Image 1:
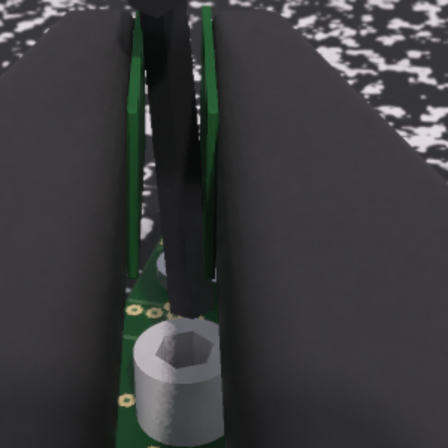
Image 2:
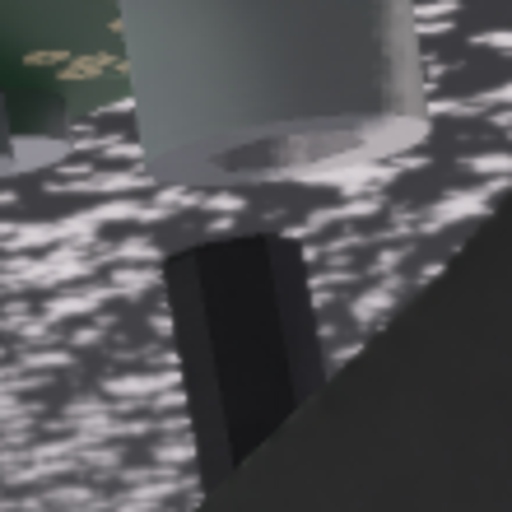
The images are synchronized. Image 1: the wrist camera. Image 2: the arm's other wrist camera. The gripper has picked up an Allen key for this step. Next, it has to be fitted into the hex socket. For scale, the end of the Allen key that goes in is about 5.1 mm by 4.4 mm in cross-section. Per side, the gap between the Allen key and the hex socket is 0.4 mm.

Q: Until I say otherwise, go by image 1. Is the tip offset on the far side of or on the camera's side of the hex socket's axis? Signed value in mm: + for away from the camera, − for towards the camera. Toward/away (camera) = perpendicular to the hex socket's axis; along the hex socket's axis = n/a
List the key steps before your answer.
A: Image 1: tip at (192, 306), hex socket at (184, 349)
Image 2: tip at (230, 245), hex socket at (287, 151)
Let g be the gap along the axis, d the offset away from image 1's camera, and s the offset to the right in image 1
s ≈ 0.9 mm
In image 1 it looks 4.0 mm out along the axis: 0.8 g + 0.6 d = 4.0
In image 2 it looks 2.9 mm out along the axis: 0.98 g + 0.16 d - 0.1 s = 2.9
Solving: g = 2.5 mm, d = 3.3 mm
=> +3.3
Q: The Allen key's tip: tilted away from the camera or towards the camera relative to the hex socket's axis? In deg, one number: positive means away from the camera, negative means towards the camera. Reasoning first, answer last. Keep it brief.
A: Tip at (192, 306)
30 mm back along its center line: (165, 24)
If it were straight, that would be at (182, 26)
The difference has a component of 3.5 px away from the camera
At about 3.97 px/mm, that's 3.5 / 3.97 = 0.9 mm
Its back end leans asin(0.9 / 30) = 2° that way, so its tip points towards the camera
=> -2
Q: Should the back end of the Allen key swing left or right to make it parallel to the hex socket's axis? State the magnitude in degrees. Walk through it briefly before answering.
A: Tip at (192, 306)
30 mm back along its center line: (165, 24)
If it were straight, that would be at (182, 26)
The difference has a component of 17.1 px left
At about 10.76 px/mm, that's 17.1 / 10.76 = 1.6 mm
Its back end leans asin(1.6 / 30) = 3° that way, so its tip points right
=> Right, 3°
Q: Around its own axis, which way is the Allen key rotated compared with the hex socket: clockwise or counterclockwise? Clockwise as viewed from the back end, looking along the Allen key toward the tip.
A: Counterclockwise
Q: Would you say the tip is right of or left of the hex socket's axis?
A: Right
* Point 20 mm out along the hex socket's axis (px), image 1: (177, 165)
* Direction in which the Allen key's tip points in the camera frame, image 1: [0.08, 0.96, 0.26]
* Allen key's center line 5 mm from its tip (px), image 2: (255, 387)
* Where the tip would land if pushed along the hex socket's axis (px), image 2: (219, 175)
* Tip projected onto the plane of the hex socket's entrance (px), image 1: (193, 327)
